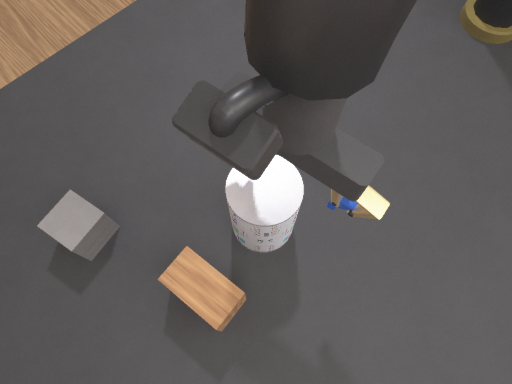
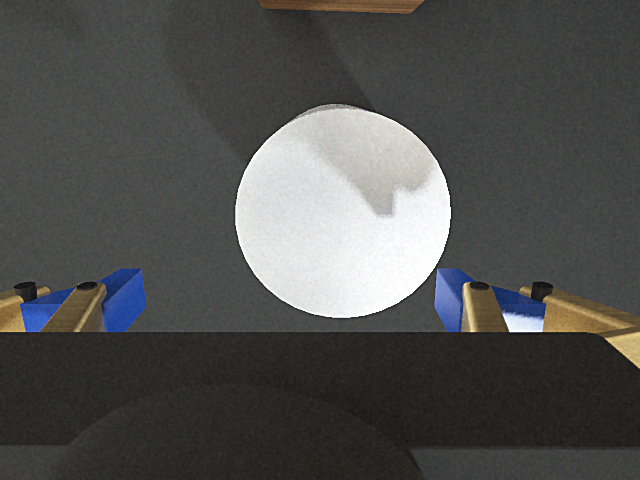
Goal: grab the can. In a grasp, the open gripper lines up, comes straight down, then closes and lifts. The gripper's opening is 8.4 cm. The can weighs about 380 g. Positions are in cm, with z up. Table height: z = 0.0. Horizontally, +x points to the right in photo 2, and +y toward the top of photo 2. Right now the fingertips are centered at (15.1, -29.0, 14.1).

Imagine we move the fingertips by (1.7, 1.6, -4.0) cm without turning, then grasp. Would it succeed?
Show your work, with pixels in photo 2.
Open fingertips: (226, 203) and (460, 203)
Their height above the table: 10.1 cm
Way in: clear.
The fingers overlap it by 0.9 cm from their tips.
Width at the pads: 7.3 cm
Once gripped, the pads press on it head-on.
Weight: about 380 g
Center of mass: (338, 189), 0.4 cm horizontally from the middle of where it's gripped
The pads can hold that.
Answer: Yes.
